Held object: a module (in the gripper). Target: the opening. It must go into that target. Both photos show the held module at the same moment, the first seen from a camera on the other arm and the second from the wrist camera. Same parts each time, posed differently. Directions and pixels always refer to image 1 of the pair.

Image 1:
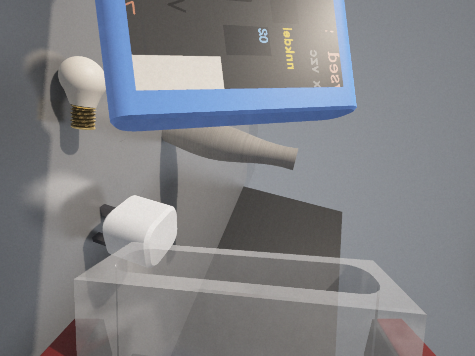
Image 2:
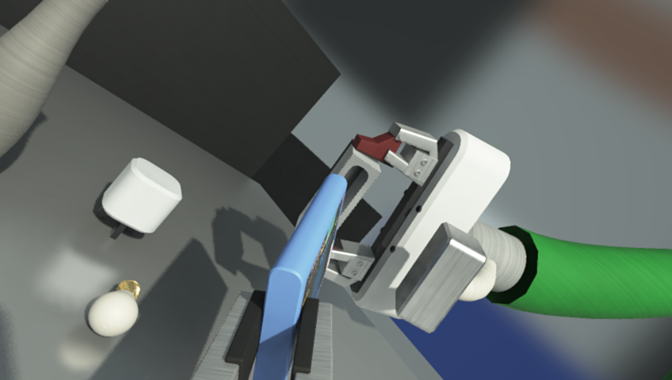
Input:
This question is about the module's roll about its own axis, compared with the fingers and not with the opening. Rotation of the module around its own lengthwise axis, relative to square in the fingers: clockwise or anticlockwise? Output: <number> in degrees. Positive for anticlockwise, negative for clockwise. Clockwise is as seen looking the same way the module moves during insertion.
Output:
-3

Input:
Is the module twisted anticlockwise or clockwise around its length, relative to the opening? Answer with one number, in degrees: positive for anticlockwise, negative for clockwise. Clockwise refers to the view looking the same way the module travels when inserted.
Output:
23

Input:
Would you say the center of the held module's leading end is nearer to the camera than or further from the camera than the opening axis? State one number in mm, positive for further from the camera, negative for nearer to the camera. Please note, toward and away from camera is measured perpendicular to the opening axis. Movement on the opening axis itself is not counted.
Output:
3.8

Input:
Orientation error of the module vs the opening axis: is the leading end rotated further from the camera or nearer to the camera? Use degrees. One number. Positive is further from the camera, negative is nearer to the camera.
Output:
-5
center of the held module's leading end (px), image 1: (246, 119)
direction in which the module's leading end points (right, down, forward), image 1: [0.12, 0.99, 0.01]

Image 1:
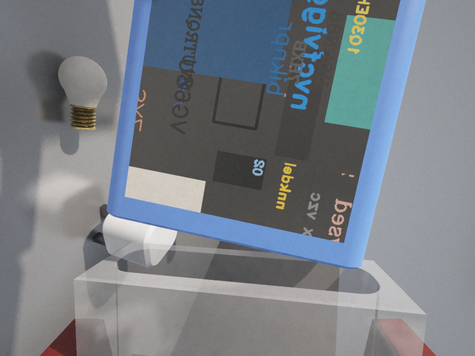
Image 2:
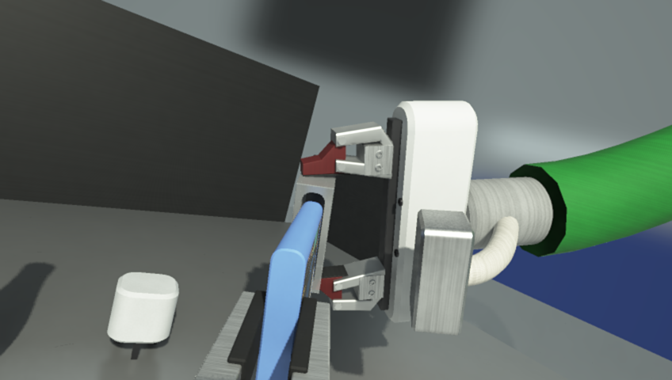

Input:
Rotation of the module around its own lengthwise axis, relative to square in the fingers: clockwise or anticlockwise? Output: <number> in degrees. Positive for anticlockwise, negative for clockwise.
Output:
0

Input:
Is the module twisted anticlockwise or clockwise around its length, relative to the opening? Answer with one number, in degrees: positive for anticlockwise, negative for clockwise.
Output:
0

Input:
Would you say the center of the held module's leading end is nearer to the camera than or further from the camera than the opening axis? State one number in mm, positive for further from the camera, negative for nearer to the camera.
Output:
0.3

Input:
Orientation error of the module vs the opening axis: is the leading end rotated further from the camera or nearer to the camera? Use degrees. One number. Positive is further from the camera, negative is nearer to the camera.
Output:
0
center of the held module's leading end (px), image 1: (229, 234)
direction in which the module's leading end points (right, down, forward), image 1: [-0.18, 0.98, 0.10]

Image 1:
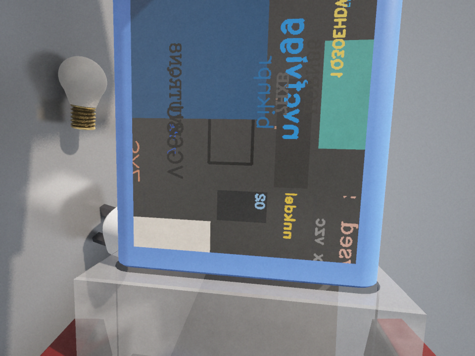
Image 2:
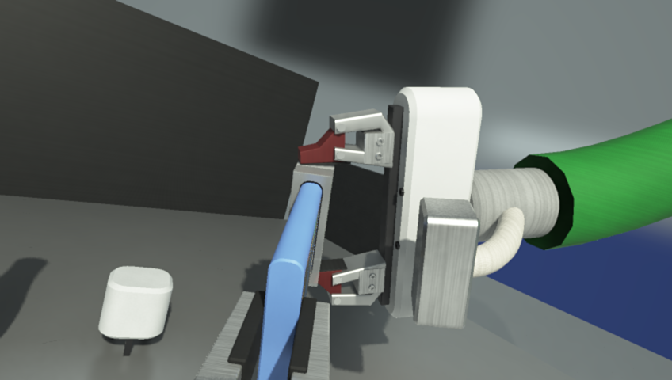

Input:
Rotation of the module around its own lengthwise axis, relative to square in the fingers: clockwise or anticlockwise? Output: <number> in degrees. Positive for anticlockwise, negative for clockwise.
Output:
0

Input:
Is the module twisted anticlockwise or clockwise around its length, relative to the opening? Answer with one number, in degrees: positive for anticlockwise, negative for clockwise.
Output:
0

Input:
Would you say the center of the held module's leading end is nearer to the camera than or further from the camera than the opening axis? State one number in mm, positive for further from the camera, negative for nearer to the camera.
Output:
0.0

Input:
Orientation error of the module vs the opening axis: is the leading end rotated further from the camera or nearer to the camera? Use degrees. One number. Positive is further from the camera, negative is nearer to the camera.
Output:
0
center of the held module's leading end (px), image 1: (241, 265)
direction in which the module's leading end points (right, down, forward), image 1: [-0.03, 0.99, 0.10]

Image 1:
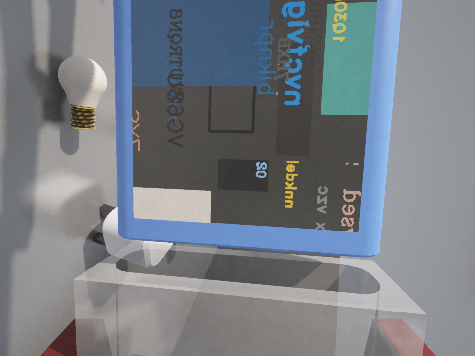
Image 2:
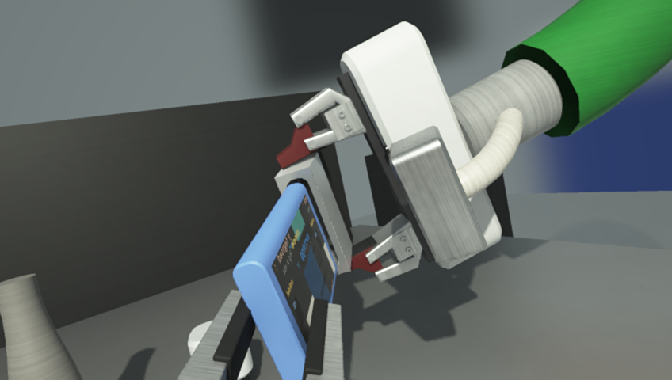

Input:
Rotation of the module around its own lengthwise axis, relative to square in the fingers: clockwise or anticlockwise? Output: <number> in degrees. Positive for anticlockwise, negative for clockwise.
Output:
28

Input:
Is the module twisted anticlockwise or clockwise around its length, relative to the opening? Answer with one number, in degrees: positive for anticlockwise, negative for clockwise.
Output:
0

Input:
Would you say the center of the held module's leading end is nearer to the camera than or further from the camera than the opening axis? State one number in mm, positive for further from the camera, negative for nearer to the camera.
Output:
0.0

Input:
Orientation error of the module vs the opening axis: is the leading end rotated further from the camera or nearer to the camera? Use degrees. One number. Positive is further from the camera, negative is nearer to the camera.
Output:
0
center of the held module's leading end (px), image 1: (241, 239)
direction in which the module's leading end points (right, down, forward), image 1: [-0.03, 0.99, 0.10]
